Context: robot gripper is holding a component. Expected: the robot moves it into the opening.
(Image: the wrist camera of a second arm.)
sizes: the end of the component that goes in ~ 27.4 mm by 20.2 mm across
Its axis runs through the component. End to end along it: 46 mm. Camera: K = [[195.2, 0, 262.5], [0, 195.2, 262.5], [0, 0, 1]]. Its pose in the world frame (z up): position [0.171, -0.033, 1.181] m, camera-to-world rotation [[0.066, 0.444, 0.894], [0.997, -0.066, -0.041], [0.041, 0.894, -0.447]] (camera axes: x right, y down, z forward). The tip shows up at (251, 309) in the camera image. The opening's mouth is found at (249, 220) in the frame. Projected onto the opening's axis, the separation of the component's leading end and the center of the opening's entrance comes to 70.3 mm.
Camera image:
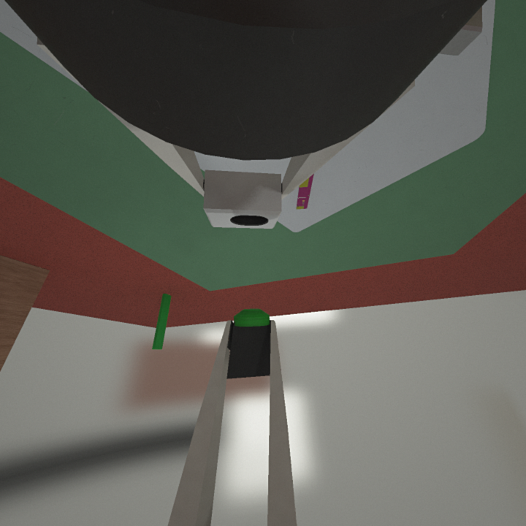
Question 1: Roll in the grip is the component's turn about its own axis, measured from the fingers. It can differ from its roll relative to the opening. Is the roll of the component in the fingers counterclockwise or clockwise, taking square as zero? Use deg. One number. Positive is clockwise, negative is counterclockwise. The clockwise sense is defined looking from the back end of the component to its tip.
15
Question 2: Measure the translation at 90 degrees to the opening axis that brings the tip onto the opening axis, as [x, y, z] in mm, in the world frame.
[-0.5, -2.0, 0.0]
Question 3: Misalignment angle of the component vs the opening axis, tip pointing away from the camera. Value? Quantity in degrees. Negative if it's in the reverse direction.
1
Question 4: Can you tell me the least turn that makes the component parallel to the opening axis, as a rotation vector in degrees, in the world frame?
[1, 1, 0]
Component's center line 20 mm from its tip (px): (252, 336)
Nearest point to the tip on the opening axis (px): (249, 309)
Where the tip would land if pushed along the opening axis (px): (252, 221)
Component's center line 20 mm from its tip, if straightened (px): (251, 336)
